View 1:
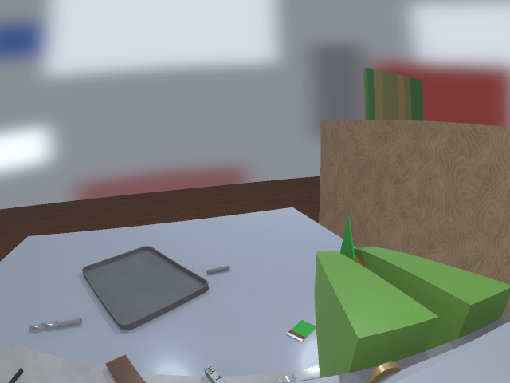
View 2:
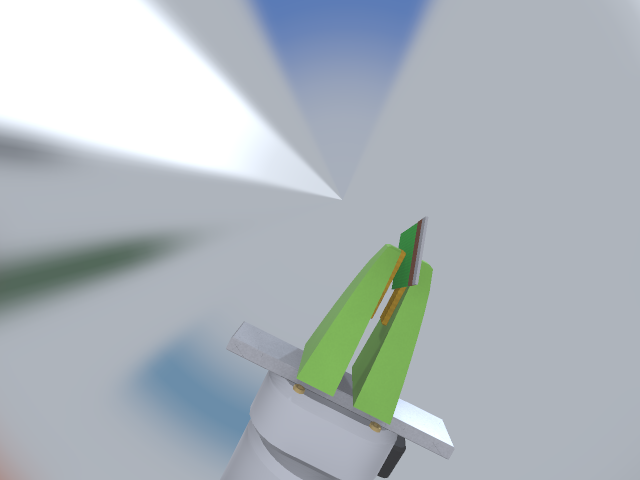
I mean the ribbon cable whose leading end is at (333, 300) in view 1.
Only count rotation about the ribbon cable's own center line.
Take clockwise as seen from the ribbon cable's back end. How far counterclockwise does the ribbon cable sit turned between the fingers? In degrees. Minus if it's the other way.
-15
